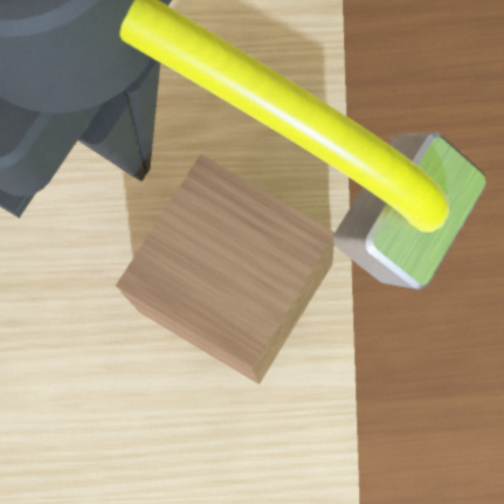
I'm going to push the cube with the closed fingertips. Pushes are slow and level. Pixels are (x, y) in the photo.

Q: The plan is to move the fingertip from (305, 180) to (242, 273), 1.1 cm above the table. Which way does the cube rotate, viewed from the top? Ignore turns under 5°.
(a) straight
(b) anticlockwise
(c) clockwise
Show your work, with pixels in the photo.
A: In the photo, it goes mostly down.
The center of mass is at (231, 274). Projected to the push's height, it's at (234, 283).
The push's line passes through the center of mass.
Pushing down, through the center of mass, slides it with almost no turn.
Answer: a
